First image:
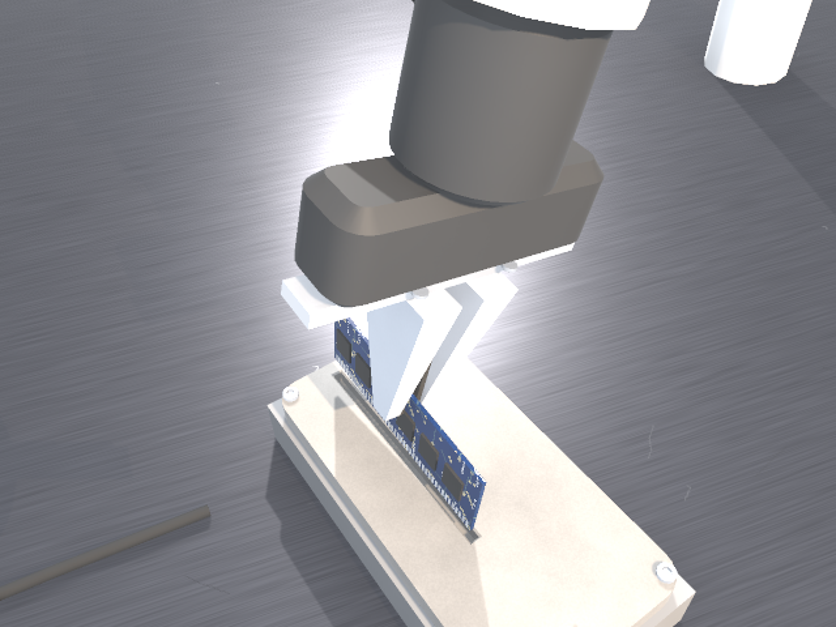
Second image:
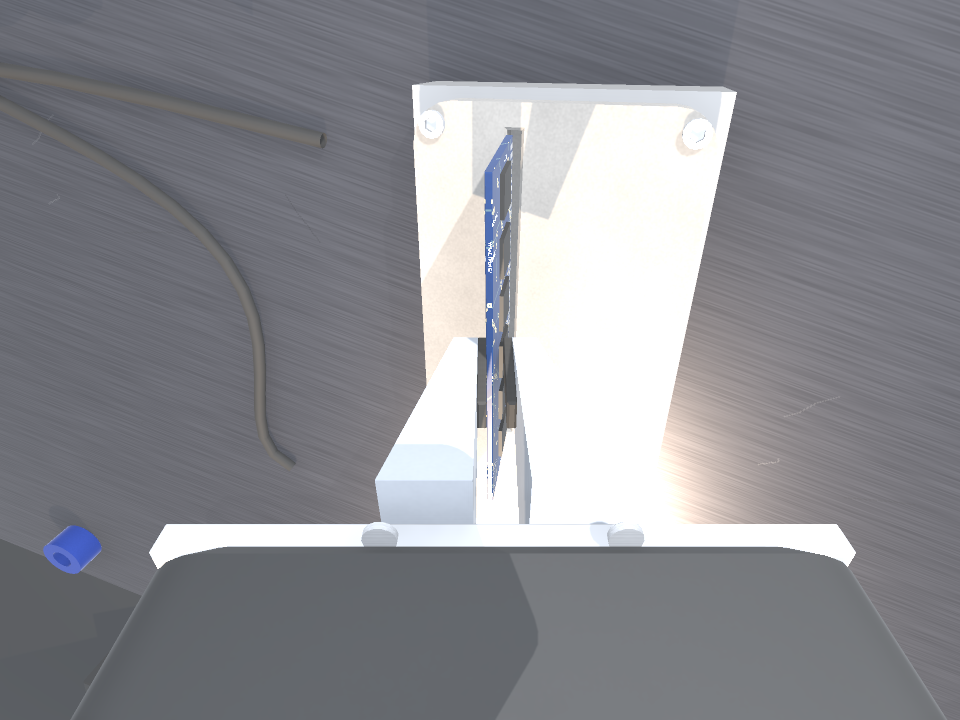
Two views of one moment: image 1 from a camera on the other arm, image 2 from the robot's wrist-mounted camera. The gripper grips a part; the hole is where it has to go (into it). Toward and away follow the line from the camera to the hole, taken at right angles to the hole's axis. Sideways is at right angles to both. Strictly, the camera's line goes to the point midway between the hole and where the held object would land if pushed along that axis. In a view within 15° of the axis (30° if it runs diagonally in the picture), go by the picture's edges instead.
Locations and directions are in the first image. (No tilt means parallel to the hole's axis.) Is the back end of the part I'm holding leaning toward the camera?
Yes.
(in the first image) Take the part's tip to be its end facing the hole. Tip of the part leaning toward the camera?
No
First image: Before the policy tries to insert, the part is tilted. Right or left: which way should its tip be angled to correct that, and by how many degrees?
Right, 6 degrees
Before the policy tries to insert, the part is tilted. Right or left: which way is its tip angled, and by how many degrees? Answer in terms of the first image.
Left, 6 degrees
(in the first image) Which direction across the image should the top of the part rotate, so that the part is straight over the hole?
Left
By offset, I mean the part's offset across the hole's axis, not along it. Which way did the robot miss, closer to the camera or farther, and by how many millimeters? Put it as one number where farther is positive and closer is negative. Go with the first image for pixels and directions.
+1.4 mm
